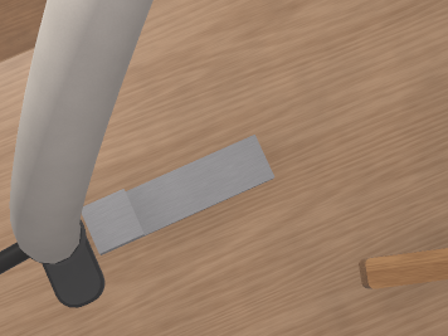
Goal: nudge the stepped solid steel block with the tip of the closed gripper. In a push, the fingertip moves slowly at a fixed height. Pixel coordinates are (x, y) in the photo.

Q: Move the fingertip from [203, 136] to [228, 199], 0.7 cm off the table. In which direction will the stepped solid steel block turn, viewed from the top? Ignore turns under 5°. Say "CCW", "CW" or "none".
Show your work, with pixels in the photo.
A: In the photo, it goes mostly down.
The center of mass is at [155, 204].
The push's line passes right of the center of mass.
Pushing down, right of the center of mass, turns it clockwise.
Answer: CW
